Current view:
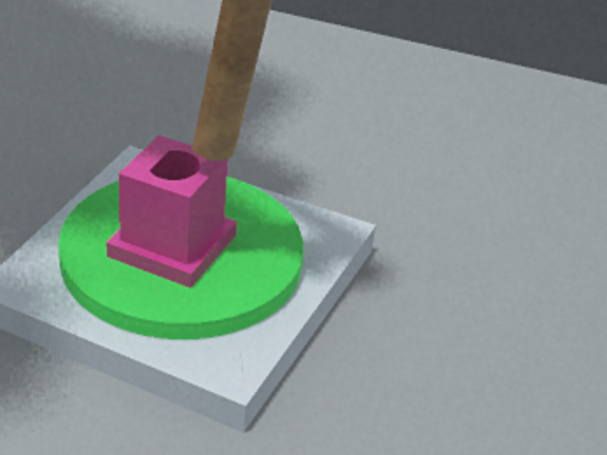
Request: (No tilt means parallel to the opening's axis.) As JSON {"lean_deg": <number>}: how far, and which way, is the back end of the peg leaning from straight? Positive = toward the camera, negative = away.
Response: {"lean_deg": 4}
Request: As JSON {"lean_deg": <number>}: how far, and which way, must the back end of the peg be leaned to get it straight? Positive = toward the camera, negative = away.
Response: {"lean_deg": -4}
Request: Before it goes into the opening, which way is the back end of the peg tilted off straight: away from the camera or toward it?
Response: The back end is tilted 4° toward the camera.
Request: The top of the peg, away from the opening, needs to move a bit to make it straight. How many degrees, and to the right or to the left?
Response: 8° to the left
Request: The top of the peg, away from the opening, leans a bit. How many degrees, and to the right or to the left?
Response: 8° to the right
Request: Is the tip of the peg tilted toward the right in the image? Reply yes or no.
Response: no
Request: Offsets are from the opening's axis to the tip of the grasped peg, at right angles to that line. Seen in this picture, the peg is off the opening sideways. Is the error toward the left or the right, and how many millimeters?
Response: Toward the right, 7.3 mm
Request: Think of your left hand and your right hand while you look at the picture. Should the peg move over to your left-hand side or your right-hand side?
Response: It should move over to the left-hand side.
